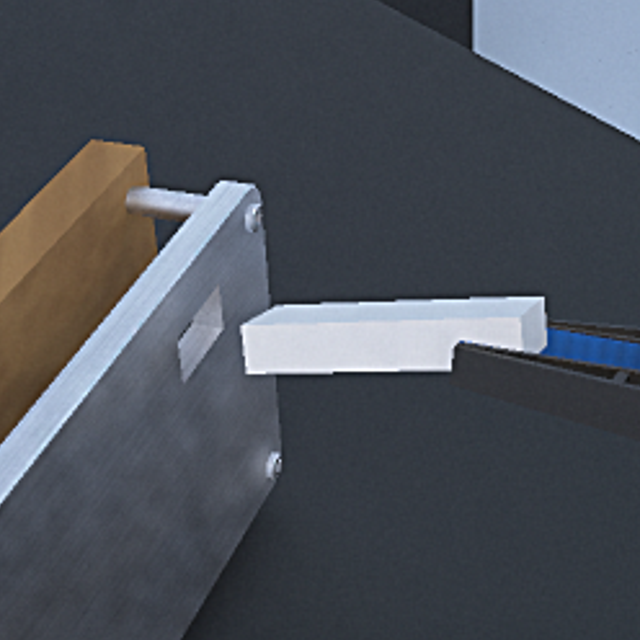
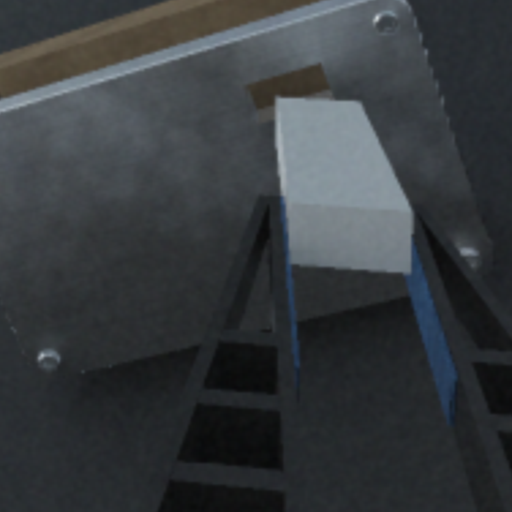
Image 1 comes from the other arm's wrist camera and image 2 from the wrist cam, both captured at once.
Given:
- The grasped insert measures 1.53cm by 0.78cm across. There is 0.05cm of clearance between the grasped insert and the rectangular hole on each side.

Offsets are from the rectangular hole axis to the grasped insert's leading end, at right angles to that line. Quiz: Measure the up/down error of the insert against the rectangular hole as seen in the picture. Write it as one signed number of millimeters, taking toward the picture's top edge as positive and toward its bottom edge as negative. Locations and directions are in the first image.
+0.9 mm
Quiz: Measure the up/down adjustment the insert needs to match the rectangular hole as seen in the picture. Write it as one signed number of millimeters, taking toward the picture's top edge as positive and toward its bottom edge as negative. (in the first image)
-0.9 mm
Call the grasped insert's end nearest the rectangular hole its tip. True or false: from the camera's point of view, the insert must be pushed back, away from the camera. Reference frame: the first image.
False
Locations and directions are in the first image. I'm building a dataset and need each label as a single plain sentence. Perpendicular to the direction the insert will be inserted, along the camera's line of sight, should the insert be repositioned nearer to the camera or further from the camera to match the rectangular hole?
It should be repositioned nearer to the camera.
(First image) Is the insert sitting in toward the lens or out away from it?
out
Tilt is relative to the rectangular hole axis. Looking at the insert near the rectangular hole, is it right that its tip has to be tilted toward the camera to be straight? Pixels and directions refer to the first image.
Yes
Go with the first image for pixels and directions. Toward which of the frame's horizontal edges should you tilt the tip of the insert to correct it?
Toward the top edge
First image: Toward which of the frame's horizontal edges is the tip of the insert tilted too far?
Toward the bottom edge
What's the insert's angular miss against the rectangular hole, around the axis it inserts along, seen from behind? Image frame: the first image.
20 degrees clockwise
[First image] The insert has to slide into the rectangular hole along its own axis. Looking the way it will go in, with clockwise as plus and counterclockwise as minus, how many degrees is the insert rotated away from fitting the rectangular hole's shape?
+20°
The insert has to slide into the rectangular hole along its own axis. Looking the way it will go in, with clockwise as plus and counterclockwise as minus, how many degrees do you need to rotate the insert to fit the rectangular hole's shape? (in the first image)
-20°
